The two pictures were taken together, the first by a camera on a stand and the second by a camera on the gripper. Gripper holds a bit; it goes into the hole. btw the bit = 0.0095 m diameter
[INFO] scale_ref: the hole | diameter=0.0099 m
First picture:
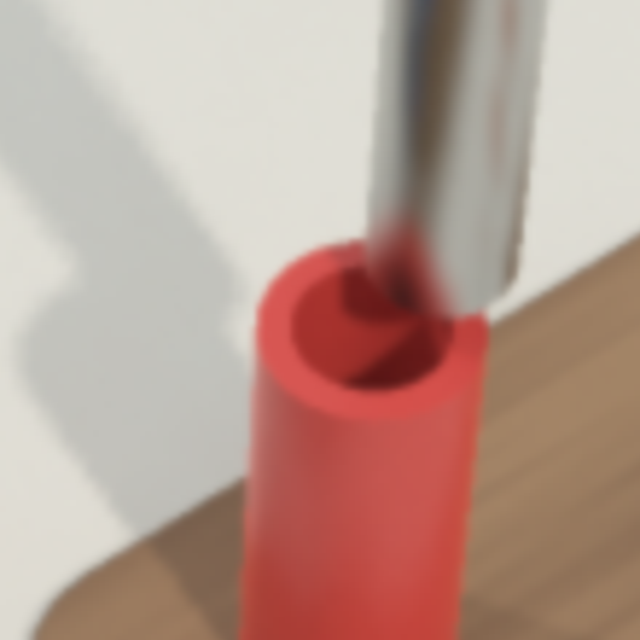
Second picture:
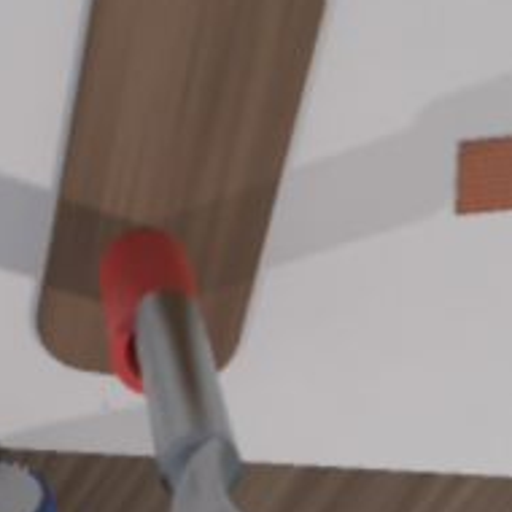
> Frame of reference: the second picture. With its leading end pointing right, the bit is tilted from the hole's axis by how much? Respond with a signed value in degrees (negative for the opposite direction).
0
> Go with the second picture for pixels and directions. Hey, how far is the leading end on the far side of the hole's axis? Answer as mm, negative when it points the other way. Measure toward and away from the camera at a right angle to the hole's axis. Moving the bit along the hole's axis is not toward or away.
-5.3
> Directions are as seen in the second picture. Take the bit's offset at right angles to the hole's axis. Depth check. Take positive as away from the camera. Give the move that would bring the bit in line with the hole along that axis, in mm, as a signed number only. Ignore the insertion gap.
+5.3
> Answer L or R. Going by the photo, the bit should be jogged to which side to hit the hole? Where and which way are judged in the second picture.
L
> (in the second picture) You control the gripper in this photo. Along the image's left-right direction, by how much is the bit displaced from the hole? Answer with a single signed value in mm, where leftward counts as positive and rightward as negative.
-1.9 mm
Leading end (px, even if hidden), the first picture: (440, 267)
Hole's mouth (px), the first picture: (371, 328)
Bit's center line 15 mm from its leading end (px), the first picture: (456, 100)
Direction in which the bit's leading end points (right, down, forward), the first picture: [-0.02, 0.62, 0.79]
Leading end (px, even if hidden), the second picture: (166, 317)
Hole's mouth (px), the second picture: (159, 351)
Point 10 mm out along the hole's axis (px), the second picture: (165, 380)
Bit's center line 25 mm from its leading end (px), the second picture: (183, 393)
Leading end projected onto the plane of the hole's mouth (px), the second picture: (165, 314)
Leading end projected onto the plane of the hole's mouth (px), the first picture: (439, 281)
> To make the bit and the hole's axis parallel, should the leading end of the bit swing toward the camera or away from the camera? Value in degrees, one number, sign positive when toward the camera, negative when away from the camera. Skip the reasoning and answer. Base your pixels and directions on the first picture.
0
